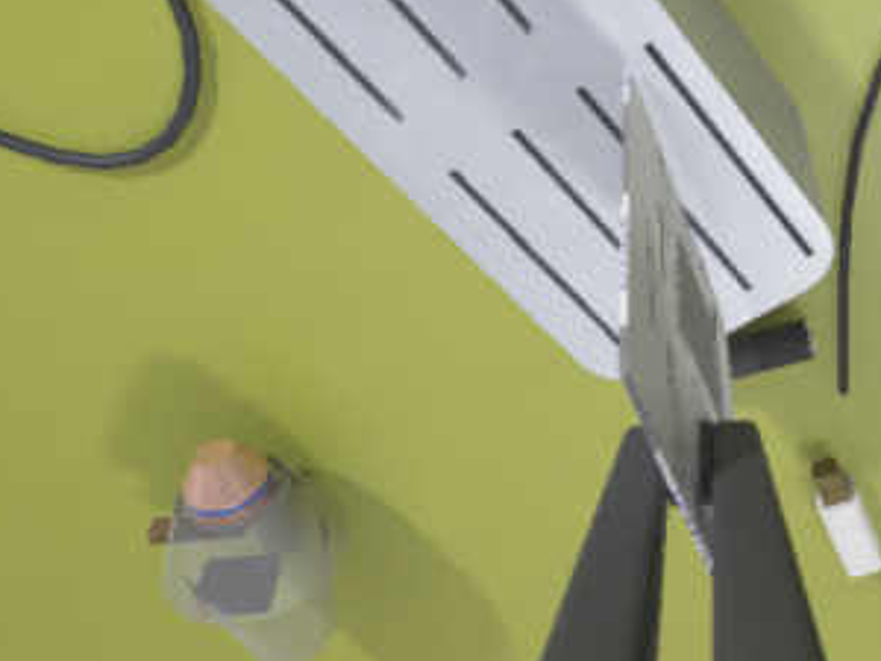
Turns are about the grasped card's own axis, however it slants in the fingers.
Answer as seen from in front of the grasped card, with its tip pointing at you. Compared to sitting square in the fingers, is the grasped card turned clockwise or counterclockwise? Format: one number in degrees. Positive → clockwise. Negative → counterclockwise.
15
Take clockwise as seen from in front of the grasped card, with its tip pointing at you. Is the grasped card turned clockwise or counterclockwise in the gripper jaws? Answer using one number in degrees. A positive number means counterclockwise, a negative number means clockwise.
-15
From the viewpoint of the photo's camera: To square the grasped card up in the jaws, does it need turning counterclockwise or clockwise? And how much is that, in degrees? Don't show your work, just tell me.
Clockwise, 15 degrees
